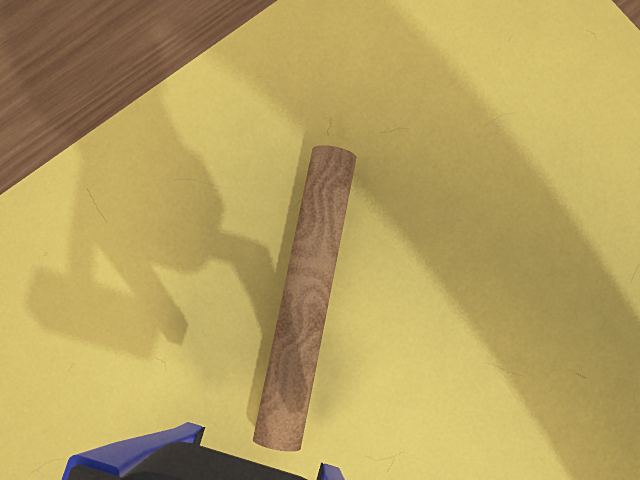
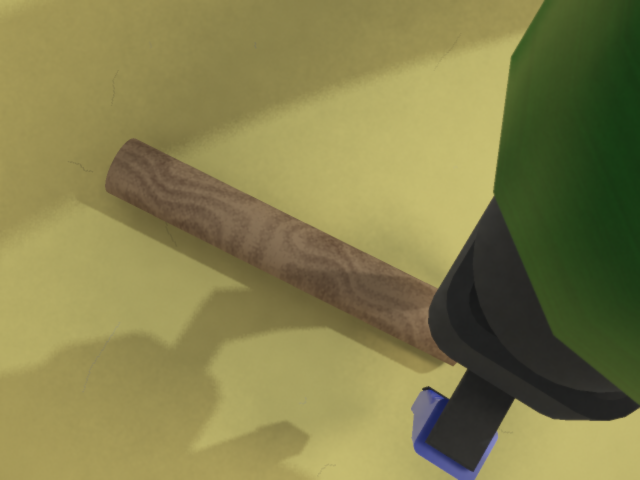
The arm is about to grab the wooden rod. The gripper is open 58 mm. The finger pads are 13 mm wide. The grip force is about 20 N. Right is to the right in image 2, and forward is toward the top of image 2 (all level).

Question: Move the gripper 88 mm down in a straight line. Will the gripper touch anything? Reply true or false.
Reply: true
